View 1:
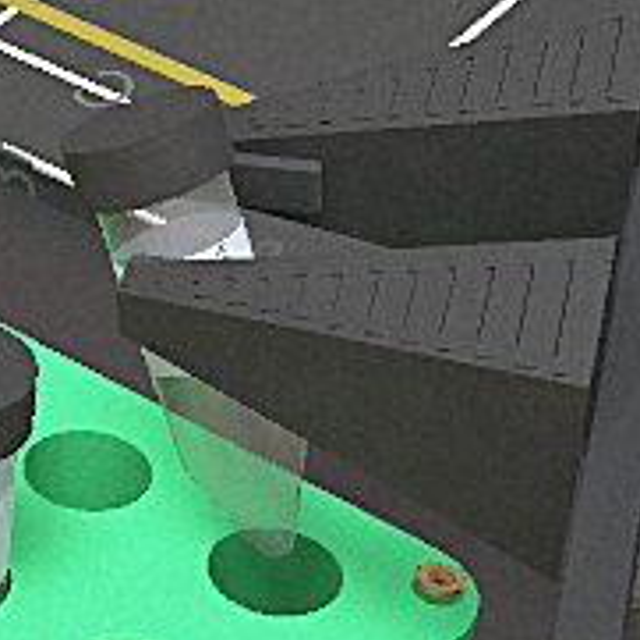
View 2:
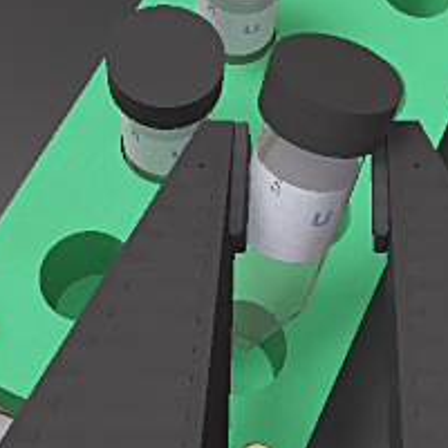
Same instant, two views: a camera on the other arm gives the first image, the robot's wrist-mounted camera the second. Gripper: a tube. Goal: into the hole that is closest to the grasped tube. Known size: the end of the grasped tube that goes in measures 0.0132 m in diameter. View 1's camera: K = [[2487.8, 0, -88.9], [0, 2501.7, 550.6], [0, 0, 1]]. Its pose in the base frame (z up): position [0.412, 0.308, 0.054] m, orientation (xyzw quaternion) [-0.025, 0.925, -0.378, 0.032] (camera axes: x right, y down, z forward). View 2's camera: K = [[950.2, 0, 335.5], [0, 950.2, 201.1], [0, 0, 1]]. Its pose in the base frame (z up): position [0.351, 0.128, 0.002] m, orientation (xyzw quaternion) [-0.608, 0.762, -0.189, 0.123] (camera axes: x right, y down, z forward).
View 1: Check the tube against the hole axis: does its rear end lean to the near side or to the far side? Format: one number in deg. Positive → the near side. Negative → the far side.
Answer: -11.5
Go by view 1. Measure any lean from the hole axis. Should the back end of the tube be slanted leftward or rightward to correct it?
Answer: It should be slanted rightward.
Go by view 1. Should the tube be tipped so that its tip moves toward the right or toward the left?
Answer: Its tip should move toward the left.
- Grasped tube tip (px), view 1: [278, 549]
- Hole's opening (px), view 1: [274, 571]
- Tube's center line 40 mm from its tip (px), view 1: [161, 193]
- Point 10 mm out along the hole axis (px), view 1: [288, 495]
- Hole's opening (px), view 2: [238, 346]
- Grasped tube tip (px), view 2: [243, 341]
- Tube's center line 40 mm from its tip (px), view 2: [319, 124]
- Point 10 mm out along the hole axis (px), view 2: [243, 328]
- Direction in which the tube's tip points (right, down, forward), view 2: [-0.29, 0.74, 0.61]
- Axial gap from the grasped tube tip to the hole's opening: 2.5 mm
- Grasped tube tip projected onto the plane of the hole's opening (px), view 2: [241, 346]
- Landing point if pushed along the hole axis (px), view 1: [274, 568]
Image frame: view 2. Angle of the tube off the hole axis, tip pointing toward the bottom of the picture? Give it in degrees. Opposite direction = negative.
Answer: +26.0
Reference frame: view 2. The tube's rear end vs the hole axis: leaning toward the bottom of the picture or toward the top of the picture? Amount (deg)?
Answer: Up, 26.0°
